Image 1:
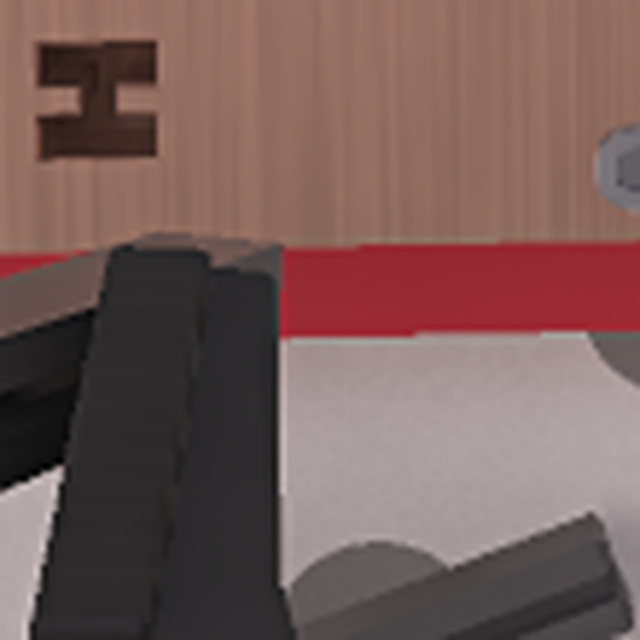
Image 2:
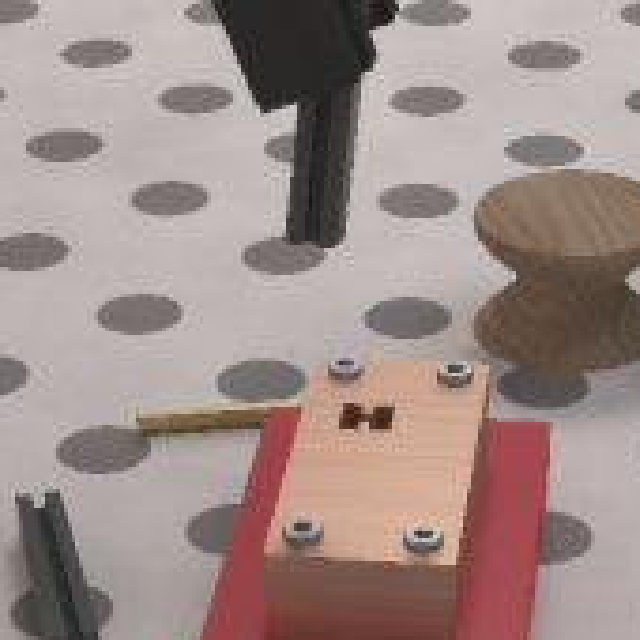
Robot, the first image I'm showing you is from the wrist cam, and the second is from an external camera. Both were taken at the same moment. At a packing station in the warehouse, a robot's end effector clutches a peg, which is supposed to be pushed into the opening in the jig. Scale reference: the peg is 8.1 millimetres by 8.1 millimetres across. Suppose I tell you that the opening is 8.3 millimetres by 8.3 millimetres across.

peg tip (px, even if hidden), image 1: (220, 301)
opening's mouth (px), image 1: (97, 100)
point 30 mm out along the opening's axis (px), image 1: (44, 178)
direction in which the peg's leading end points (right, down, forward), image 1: [0.21, -0.02, 0.98]
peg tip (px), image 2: (314, 243)
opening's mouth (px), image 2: (366, 417)
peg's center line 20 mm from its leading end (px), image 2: (328, 109)
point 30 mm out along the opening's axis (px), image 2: (366, 249)
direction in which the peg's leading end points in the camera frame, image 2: [-0.10, 0.91, 0.40]
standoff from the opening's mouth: 0.0363 m
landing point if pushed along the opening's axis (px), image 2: (317, 449)
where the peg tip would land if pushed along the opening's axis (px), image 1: (259, 189)

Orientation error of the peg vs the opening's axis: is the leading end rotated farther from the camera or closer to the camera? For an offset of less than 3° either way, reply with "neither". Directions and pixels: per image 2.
closer

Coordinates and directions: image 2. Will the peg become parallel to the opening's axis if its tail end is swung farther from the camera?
no

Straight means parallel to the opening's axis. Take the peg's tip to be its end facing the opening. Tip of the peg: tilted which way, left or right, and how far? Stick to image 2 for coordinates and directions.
7.0° to the left

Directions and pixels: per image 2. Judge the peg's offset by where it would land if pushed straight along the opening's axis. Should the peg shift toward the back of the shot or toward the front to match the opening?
Toward the back

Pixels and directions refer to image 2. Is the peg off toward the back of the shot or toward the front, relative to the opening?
Toward the front

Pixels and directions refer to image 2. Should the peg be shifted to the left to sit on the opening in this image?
No

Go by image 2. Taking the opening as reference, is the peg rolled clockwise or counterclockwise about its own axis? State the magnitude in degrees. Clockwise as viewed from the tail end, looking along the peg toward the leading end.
clockwise, 3.8°

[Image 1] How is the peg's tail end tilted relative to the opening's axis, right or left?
left

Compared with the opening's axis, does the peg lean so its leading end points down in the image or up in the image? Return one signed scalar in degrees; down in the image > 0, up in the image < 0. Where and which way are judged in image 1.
+4.7

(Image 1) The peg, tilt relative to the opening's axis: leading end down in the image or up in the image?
down

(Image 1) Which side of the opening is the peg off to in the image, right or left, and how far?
Right, 11.4 mm

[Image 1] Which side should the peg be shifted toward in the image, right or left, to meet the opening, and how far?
Left, 11.4 mm
